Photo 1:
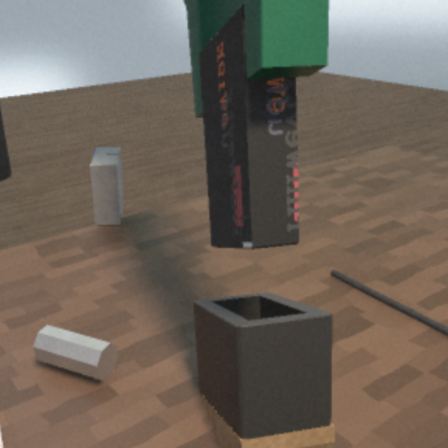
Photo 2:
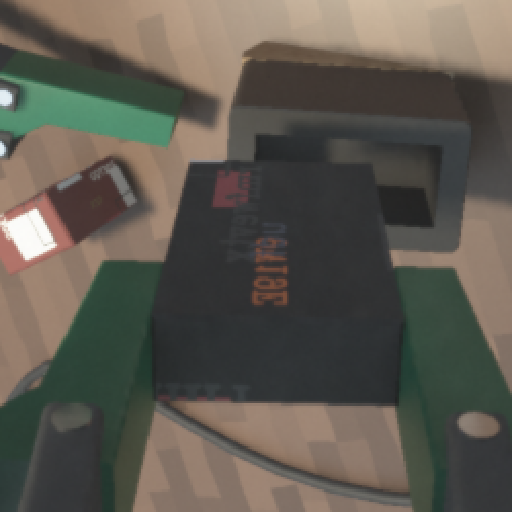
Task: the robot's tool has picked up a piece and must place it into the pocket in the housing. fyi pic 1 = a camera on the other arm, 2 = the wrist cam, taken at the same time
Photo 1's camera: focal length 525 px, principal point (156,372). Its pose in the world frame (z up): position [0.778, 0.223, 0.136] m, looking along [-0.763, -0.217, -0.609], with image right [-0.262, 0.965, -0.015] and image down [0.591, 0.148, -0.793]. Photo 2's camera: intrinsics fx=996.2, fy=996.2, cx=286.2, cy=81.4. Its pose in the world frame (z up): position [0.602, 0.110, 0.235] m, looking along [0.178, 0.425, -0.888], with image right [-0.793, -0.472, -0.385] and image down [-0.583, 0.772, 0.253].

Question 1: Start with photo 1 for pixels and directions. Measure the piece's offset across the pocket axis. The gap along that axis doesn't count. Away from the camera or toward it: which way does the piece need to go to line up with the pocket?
away
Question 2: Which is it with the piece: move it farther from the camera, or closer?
Move it farther from the camera, 14.9 mm.
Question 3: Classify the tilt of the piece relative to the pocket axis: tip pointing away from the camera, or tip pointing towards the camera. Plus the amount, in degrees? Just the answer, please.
2° towards
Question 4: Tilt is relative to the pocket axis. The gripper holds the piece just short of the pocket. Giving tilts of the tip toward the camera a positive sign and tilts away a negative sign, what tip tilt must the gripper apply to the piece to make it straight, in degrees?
-2°
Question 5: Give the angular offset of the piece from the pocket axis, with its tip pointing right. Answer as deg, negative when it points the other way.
1
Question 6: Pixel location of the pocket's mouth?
(254,306)
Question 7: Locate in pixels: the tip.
(251,246)
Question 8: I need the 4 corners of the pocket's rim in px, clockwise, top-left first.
(210,301), (259,295), (308,313), (248,320)
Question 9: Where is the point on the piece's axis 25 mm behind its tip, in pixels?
(247,159)
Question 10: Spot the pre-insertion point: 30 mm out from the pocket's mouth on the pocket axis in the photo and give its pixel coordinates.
(251,216)
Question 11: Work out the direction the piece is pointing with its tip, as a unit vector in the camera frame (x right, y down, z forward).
[0.09, 0.96, 0.26]
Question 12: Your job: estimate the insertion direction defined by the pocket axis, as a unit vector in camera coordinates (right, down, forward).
[0.09, 0.95, 0.29]
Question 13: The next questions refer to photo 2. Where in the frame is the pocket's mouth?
(346,181)
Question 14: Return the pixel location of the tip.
(280,193)
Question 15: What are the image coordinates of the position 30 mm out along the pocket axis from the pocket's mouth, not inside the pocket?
(349,243)
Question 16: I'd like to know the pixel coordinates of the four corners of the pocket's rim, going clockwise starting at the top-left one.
(255,133), (443,146), (434,228), (251,216)
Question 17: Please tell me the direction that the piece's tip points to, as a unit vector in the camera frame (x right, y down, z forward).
[0.00, -0.30, 0.95]
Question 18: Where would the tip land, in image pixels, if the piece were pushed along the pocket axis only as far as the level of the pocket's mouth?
(284,153)
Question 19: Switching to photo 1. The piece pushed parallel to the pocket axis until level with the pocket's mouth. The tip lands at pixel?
(253,315)
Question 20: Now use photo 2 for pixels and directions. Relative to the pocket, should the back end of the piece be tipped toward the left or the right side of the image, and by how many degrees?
Toward the left side, 2 degrees
